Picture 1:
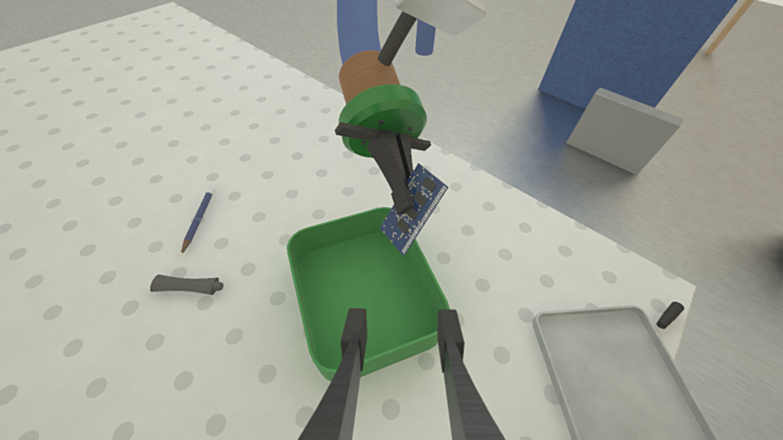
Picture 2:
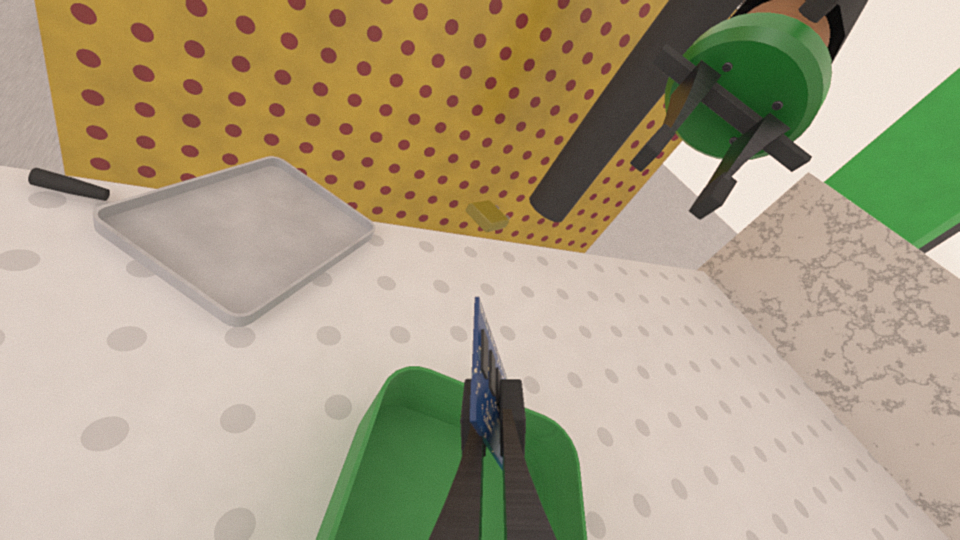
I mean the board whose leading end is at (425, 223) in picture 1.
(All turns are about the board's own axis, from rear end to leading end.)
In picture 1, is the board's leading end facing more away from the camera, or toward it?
toward
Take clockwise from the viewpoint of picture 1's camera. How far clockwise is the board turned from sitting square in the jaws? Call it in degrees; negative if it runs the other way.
9.8
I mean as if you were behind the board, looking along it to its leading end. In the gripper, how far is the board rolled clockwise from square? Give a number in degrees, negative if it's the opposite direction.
-9.8
